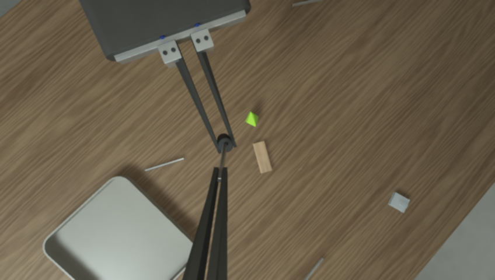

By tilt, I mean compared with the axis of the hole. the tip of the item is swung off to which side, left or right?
right
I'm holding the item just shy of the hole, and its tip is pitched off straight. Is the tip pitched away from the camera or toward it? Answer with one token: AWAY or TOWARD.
TOWARD
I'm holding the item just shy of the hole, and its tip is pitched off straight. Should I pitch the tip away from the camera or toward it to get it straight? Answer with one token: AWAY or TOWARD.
AWAY
